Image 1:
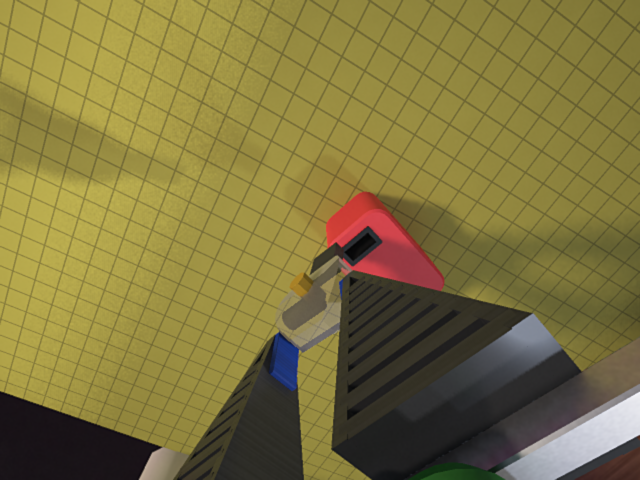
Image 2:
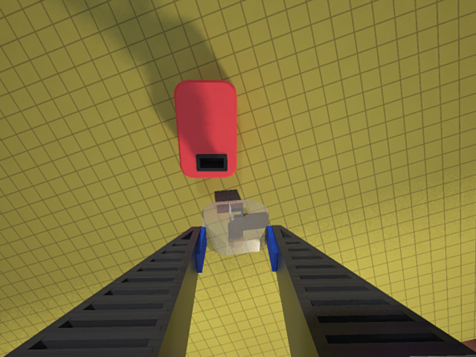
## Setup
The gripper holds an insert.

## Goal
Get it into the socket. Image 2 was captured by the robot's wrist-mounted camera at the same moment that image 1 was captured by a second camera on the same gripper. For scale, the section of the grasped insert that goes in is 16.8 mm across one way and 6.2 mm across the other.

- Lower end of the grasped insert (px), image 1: (328, 253)
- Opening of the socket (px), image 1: (360, 247)
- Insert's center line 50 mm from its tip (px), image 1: (316, 312)
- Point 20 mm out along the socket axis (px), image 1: (364, 260)
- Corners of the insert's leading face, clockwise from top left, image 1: (314, 258), (336, 241), (343, 249), (322, 265)
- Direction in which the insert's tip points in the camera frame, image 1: [0.12, -0.45, 0.88]
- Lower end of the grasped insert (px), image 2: (225, 193)
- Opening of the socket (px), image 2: (211, 163)
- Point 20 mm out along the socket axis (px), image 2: (209, 171)
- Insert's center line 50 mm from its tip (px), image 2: (238, 231)
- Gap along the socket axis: 21 mm
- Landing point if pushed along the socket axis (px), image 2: (226, 183)
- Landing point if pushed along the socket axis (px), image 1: (327, 239)

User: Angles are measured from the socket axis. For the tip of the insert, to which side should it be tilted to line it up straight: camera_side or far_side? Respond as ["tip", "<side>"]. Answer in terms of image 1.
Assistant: ["tip", "far_side"]

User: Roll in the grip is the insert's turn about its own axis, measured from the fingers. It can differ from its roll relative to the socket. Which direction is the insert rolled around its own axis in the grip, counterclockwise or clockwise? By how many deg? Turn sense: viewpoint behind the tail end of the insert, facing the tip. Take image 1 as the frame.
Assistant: 0°

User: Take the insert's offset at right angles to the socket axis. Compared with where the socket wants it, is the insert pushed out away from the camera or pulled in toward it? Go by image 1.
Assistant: Pulled in

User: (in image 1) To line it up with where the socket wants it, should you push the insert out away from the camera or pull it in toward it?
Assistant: Push out

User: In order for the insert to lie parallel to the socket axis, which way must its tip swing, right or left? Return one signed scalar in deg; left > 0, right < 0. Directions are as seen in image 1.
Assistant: 9

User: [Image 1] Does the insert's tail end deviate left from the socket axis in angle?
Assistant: Yes
